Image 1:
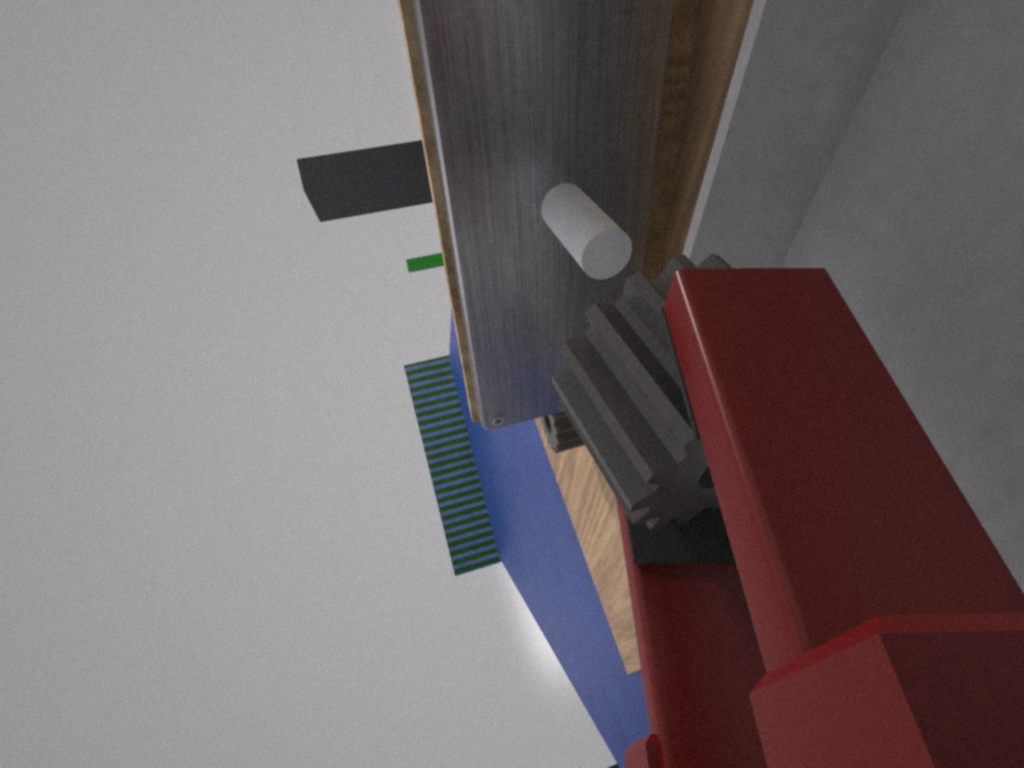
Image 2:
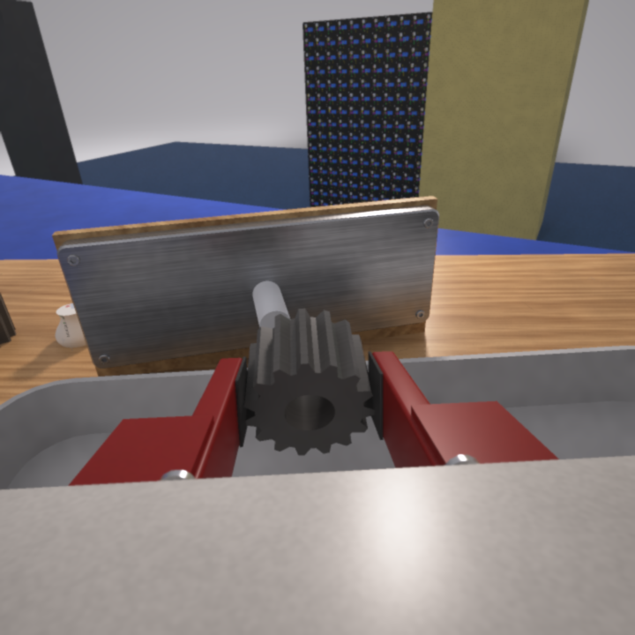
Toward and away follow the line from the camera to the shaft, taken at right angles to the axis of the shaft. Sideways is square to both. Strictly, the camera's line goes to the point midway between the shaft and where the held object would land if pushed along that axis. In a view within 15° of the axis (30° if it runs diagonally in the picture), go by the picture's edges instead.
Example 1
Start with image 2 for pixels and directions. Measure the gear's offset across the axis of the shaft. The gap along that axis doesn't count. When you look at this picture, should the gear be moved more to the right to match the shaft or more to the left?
left
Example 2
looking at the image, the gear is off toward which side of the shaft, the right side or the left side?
the right side
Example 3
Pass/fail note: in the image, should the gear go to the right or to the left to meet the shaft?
To the left
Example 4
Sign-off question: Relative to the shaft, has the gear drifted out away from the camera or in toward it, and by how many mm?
In toward the camera, 8 mm
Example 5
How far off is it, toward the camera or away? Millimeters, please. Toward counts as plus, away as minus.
+8 mm
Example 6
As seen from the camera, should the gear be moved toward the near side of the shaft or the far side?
far
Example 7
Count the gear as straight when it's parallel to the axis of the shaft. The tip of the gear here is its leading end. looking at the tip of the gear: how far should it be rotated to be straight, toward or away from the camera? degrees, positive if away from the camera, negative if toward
+4°
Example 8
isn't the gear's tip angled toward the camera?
yes
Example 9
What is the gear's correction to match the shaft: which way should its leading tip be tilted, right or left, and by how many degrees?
Left, 10 degrees
